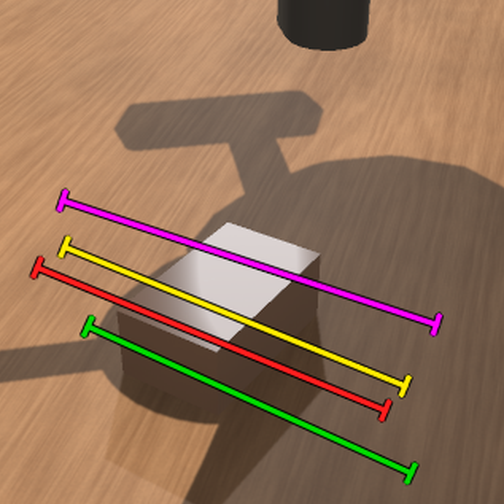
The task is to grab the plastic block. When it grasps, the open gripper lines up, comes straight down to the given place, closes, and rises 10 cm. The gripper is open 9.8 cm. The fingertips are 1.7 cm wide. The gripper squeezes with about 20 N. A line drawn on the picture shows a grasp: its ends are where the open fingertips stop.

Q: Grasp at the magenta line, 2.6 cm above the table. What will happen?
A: The fingers miss it, and close on air.
